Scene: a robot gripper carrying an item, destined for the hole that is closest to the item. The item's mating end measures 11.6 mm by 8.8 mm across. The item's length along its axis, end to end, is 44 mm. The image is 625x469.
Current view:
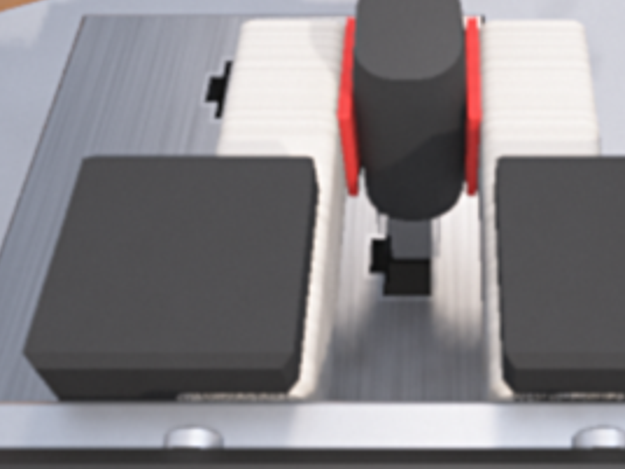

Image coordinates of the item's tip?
(417, 220)

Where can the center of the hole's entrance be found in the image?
(408, 256)

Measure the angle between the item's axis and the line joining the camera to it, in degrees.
28°

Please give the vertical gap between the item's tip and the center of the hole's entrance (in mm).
7.7 mm

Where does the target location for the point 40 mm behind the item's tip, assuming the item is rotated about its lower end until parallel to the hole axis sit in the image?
(410, 47)

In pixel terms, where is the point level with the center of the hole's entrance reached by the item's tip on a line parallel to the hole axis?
(418, 245)

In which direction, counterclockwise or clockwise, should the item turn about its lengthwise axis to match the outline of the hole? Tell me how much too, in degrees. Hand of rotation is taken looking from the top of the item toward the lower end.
0°

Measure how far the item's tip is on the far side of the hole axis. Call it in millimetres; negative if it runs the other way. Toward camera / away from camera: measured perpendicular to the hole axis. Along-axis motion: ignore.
1.5

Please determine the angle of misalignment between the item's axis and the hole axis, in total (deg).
0°
